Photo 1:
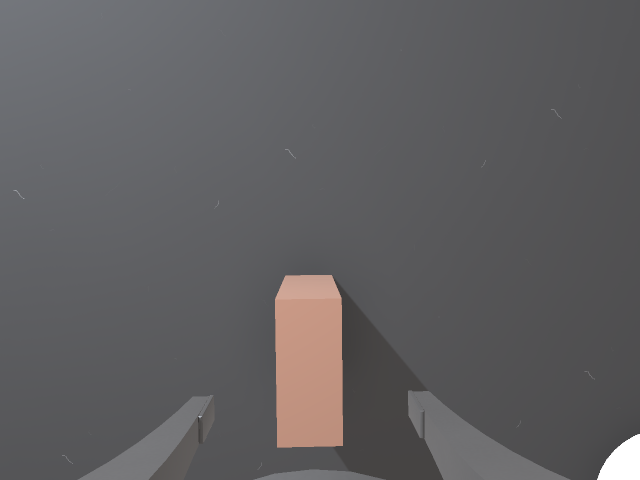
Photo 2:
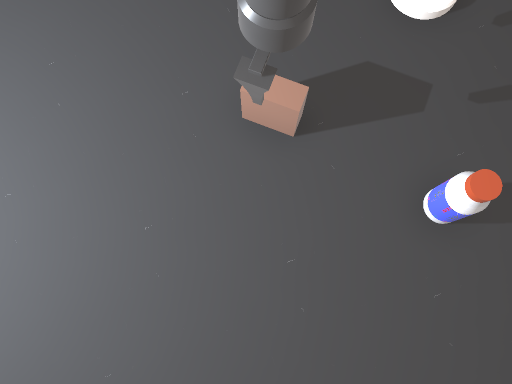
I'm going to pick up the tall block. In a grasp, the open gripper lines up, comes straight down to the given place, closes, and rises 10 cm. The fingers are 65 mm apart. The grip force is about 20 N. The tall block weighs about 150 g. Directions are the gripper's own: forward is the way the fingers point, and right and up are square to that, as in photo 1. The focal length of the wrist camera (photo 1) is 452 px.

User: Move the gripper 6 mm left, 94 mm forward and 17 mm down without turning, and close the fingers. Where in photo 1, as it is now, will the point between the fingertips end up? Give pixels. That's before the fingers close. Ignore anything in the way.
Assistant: (301, 365)

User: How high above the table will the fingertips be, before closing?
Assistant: 38 mm

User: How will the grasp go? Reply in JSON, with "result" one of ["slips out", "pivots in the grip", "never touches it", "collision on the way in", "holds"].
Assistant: {"result": "holds"}
